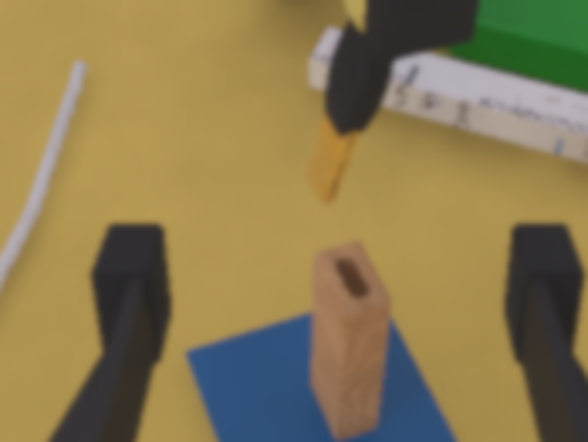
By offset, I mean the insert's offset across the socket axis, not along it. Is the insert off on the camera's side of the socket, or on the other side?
the other side
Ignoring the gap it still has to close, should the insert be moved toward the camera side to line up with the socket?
Yes
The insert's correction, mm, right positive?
8.1 mm
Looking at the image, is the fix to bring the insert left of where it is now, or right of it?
The fix is to bring it right.
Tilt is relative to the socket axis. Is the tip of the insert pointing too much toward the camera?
Yes
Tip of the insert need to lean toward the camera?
No
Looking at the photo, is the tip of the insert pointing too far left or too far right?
It's pointing too far left.
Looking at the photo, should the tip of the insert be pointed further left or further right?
It should be pointed further right.
